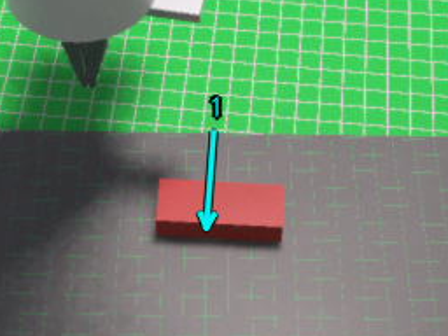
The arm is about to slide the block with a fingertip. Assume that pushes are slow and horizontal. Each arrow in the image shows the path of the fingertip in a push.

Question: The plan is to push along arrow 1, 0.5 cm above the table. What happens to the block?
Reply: It slides, and turns counterclockwise by about 25° (seen from above).
